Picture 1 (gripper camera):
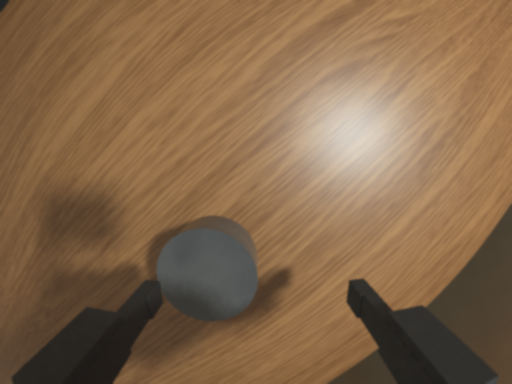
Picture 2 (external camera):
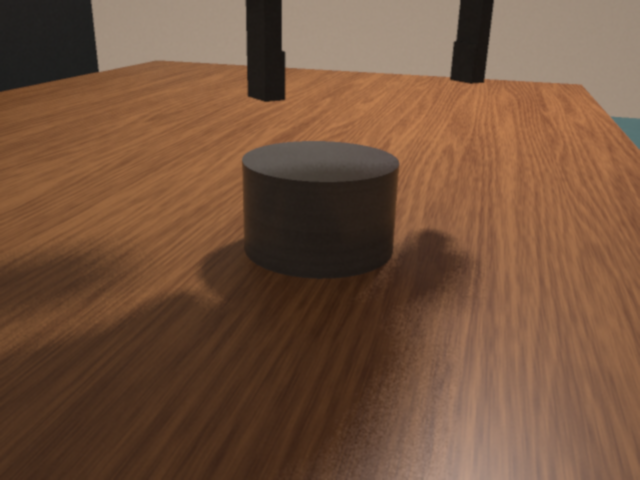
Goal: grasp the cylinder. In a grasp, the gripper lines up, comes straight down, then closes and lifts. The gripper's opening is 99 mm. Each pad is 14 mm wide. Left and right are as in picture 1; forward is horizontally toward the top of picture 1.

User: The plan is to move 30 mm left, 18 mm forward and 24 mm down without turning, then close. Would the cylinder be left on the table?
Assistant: Yes.

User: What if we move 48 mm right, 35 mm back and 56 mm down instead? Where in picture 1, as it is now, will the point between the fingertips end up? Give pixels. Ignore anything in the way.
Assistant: [317, 298]

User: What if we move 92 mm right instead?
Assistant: [412, 283]

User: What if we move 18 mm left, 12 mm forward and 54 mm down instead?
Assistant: [229, 242]

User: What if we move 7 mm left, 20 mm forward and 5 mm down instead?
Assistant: [240, 256]
